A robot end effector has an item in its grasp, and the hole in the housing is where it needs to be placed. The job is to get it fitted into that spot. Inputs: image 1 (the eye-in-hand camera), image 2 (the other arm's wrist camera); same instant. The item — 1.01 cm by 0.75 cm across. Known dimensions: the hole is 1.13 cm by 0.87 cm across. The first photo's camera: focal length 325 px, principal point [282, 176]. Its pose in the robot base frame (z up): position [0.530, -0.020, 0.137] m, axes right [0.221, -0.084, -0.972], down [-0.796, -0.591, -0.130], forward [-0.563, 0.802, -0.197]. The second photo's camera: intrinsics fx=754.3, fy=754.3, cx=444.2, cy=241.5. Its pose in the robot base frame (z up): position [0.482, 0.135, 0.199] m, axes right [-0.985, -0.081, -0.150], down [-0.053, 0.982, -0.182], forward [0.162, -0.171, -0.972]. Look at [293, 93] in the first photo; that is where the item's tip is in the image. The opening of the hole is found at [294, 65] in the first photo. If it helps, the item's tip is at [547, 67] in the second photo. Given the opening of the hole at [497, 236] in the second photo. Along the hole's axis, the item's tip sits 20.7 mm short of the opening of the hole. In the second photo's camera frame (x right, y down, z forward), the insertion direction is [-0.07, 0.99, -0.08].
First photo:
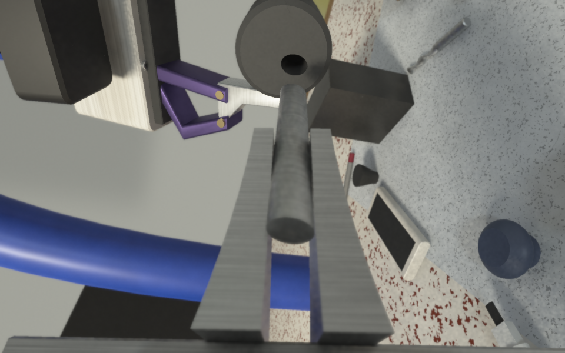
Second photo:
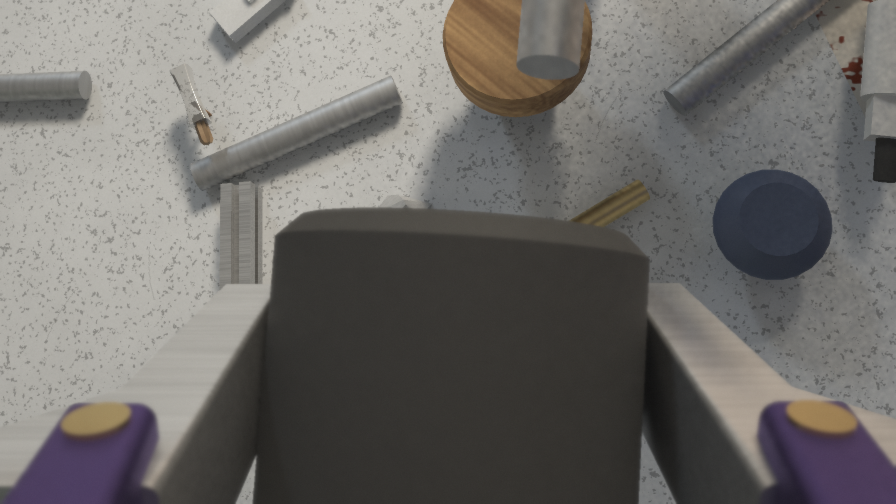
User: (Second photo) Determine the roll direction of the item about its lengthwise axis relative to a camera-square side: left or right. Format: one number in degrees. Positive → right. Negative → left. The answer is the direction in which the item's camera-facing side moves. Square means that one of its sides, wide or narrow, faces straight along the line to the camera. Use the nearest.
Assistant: -7
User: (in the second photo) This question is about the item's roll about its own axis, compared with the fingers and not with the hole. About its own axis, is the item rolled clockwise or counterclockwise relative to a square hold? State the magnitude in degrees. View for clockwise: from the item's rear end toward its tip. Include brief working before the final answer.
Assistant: Across its tip, its midline runs from [517, 67] to [578, 68]
Square in the fingers, that would run from [517, 64] to [578, 71]
So it's rolled about 16° clockwise
=> Clockwise, 16 deg
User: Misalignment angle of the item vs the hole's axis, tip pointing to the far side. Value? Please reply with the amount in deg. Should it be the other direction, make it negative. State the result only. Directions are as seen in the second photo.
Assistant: 1
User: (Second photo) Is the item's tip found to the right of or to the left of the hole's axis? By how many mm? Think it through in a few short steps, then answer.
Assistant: Tip at [547, 67], hole at [497, 236]
Gap along the axis ≈ 20.7 mm
Pushed straight in, it lands at [538, 238]
Its miss has a component of 40.2 px right
Scale that way ≈ 8.47 px/mm
Offset = 40.2 / 8.47 = 4.7 mm
=> Right, 4.7 mm
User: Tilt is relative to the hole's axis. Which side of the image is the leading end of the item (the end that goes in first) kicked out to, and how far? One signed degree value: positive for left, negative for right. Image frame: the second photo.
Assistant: 2°
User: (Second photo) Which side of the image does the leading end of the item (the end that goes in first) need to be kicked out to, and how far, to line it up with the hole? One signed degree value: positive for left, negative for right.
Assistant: -2°
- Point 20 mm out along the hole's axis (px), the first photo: [295, 80]
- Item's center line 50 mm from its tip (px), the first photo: [291, 168]
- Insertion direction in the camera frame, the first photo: [0.01, -0.58, 0.82]
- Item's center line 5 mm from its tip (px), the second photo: [551, 27]
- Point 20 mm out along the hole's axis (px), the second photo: [508, 71]
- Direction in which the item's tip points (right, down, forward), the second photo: [-0.09, 0.99, -0.05]
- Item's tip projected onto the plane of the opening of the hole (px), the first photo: [292, 76]
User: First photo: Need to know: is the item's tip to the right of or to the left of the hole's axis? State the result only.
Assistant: Left
